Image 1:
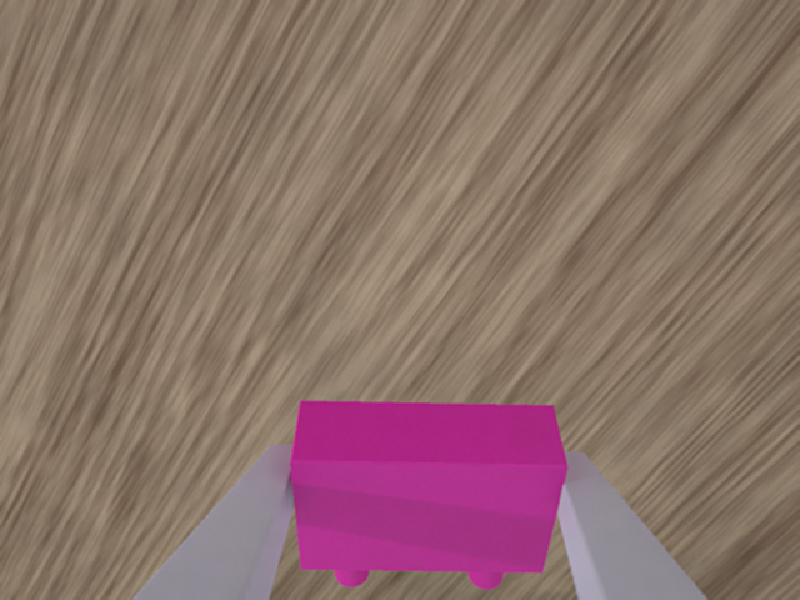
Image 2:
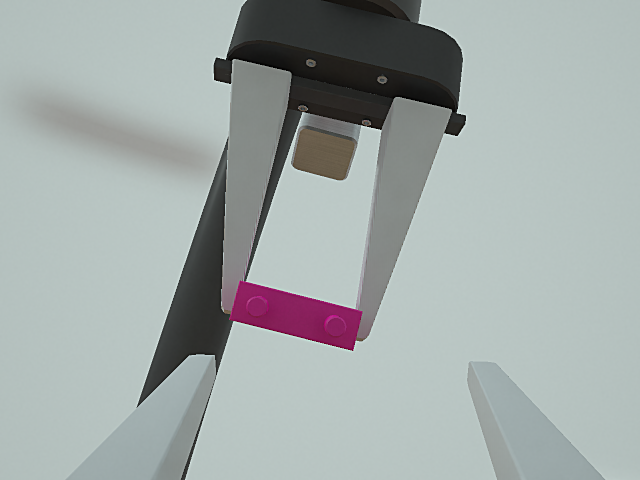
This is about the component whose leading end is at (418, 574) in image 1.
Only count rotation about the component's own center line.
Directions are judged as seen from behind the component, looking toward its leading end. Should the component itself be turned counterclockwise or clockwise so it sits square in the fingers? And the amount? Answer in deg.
clockwise, 2°

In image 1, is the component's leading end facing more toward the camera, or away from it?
away

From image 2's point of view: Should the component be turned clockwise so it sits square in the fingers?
no

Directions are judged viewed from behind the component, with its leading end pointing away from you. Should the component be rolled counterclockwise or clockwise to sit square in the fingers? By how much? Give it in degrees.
clockwise, 2°
